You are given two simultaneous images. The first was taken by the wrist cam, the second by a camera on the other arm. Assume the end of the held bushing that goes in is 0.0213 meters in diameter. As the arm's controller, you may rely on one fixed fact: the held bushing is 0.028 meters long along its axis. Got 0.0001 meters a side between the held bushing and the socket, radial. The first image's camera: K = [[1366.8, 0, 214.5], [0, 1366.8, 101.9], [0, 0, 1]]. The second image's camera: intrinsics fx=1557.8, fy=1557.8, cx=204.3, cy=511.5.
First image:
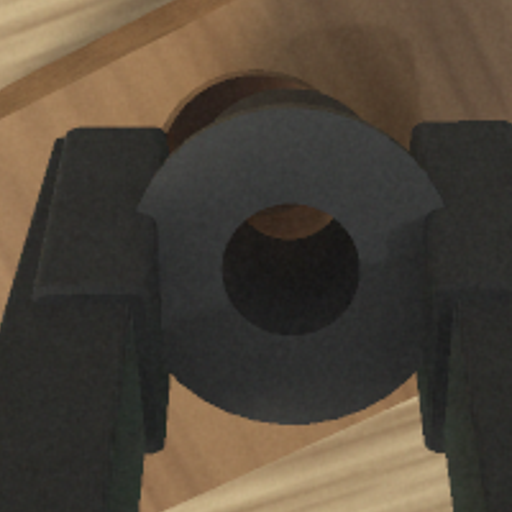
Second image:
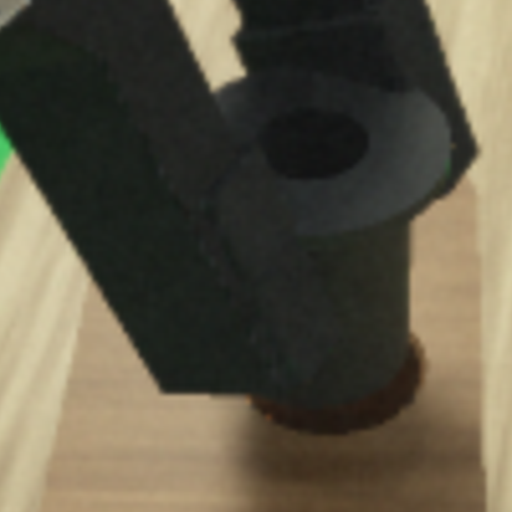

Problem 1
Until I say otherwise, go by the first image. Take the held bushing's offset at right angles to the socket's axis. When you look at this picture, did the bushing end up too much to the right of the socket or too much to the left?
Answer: right
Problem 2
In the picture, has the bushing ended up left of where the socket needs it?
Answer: No
